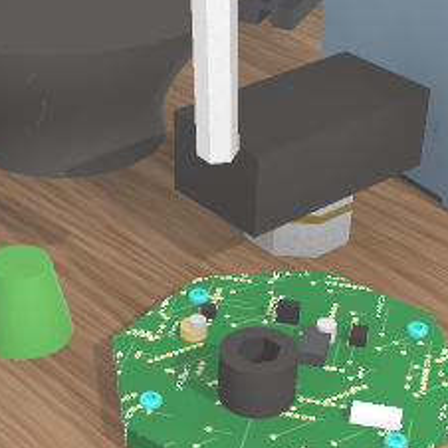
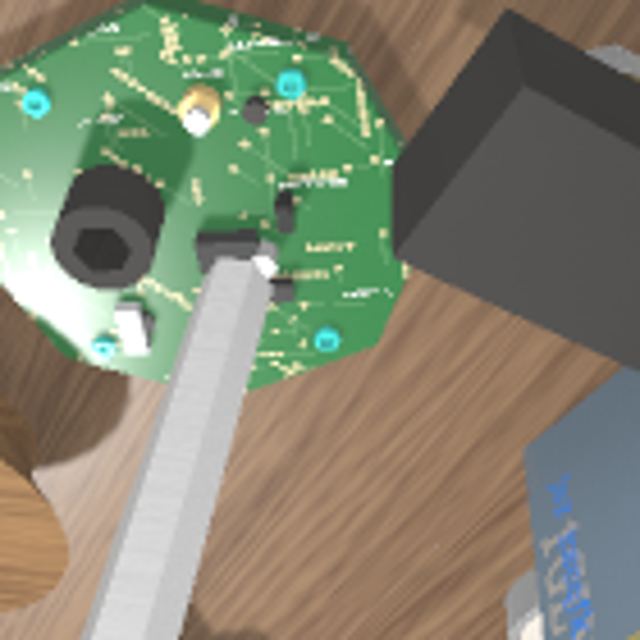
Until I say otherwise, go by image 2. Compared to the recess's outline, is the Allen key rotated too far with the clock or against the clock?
with
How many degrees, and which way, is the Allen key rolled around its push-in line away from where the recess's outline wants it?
6° clockwise.
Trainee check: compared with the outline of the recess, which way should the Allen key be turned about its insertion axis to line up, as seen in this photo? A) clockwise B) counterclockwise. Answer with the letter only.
B
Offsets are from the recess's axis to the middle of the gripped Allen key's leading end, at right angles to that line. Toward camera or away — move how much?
24.0 mm away from the camera.
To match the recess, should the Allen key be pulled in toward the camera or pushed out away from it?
Pushed out
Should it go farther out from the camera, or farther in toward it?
Farther out from the camera, 24.0 mm.
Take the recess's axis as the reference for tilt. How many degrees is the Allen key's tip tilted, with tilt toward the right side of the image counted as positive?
5°
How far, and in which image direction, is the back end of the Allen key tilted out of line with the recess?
5° to the left
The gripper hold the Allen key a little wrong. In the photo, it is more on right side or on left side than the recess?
Right side
